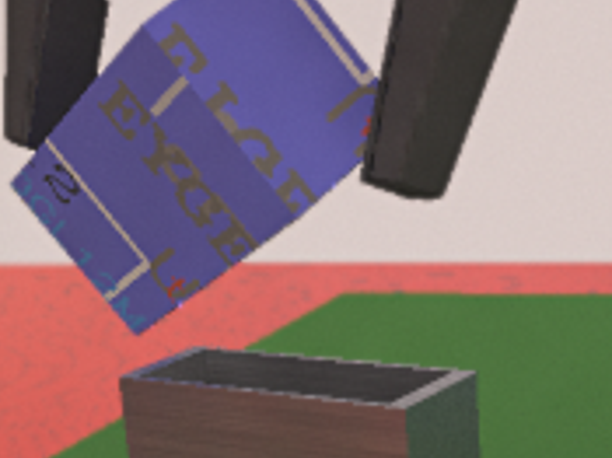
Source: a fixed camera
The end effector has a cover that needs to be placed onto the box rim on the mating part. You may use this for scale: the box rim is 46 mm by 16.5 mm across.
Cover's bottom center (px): (261, 238)
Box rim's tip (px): (289, 374)
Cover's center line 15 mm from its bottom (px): (191, 151)
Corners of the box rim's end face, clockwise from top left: (117, 376), (194, 345), (476, 371), (404, 408)
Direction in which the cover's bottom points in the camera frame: [0.64, 0.75, 0.18]
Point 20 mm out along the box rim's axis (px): (275, 220)
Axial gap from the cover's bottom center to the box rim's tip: 14.9 mm
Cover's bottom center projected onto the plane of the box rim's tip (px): (271, 344)
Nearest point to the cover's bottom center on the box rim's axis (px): (279, 260)

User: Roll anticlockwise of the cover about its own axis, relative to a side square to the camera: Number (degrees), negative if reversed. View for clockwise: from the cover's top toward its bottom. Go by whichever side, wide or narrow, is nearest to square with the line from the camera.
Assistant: 33

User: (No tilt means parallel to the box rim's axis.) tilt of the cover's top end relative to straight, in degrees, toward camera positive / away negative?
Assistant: -7°

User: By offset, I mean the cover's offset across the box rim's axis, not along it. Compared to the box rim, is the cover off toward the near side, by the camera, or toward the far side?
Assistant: Toward the far side, 16.6 mm.

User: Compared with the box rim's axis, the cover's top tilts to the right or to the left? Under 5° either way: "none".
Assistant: Left

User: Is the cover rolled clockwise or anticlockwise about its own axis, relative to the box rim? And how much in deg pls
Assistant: 15° clockwise

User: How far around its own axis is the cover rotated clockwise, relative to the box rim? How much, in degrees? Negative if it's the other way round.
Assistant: 15

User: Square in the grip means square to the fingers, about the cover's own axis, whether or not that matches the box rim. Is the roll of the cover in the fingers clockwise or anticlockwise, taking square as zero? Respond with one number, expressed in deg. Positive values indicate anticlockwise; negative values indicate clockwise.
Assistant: -8
